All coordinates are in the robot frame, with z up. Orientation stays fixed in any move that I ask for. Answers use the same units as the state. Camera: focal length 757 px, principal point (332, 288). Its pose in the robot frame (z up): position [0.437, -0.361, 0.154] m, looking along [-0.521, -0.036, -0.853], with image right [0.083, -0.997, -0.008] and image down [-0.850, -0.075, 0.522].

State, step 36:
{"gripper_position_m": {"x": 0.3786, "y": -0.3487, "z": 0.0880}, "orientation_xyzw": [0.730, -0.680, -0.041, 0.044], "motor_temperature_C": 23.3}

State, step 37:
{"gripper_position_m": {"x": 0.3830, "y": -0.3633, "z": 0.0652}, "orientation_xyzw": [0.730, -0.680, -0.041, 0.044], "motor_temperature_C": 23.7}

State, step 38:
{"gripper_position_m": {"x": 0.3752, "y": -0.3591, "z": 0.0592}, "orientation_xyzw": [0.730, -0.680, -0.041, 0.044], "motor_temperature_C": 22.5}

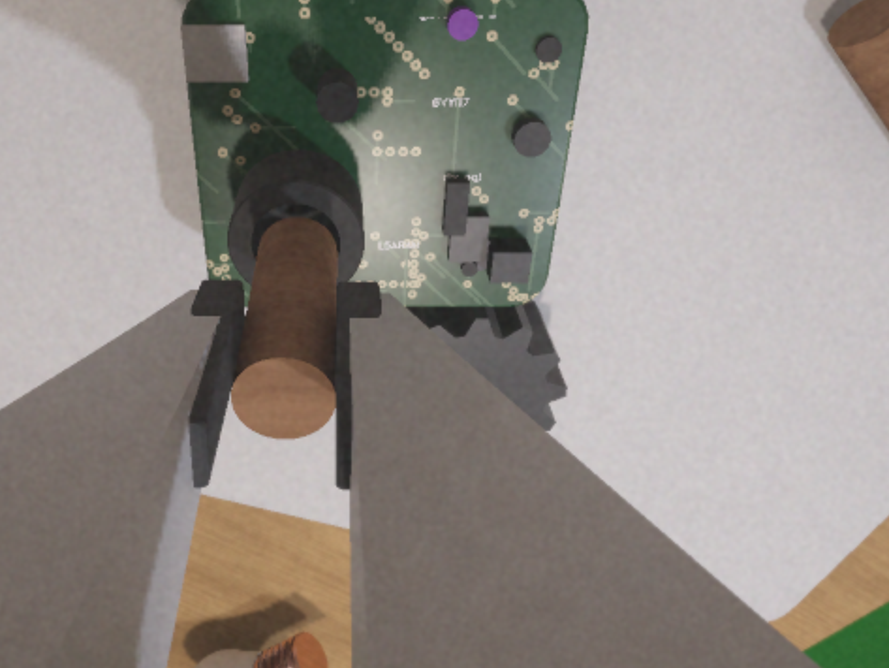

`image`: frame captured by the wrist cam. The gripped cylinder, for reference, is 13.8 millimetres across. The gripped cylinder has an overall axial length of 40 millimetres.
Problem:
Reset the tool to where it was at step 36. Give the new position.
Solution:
{"x": 0.3786, "y": -0.3487, "z": 0.0880}
